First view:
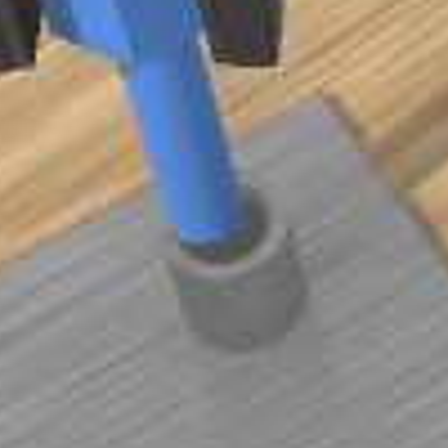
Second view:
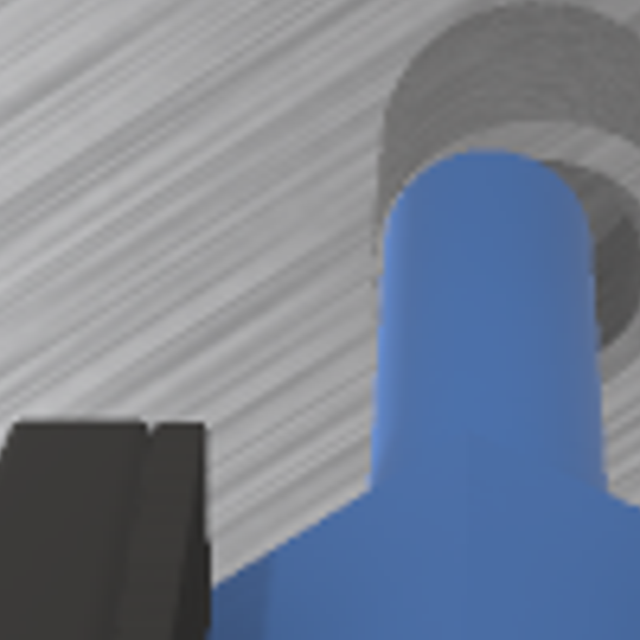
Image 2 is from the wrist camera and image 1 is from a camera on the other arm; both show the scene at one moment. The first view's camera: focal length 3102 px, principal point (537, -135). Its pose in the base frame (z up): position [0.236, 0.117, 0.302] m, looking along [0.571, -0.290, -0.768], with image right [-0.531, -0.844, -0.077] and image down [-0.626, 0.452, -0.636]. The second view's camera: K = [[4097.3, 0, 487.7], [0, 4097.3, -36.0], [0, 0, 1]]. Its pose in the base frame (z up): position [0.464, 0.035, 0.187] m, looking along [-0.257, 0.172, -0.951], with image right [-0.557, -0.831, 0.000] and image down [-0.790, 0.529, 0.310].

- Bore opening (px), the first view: (223, 222)
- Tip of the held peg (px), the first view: (204, 210)
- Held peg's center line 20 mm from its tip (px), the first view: (171, 97)
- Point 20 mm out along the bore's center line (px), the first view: (192, 110)
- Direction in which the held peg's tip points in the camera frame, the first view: [0.08, 0.64, 0.77]
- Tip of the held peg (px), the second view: (487, 246)
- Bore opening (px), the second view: (541, 280)
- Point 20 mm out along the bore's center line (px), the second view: (548, 500)
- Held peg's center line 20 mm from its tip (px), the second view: (487, 462)
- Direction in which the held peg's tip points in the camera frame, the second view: [0.00, -0.31, 0.95]
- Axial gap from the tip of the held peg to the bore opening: 0.2 mm
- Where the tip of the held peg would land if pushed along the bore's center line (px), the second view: (487, 245)
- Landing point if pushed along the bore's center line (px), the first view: (204, 210)
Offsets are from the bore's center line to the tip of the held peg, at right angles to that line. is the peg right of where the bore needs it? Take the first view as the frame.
no
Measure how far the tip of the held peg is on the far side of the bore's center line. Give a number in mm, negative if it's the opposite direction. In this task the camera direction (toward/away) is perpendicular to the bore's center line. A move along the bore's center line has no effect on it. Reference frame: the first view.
+2.1
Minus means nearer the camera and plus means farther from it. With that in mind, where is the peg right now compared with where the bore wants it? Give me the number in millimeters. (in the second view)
-1.5 mm
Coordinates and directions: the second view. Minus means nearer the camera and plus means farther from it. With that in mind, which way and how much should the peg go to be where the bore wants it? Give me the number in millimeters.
+1.5 mm
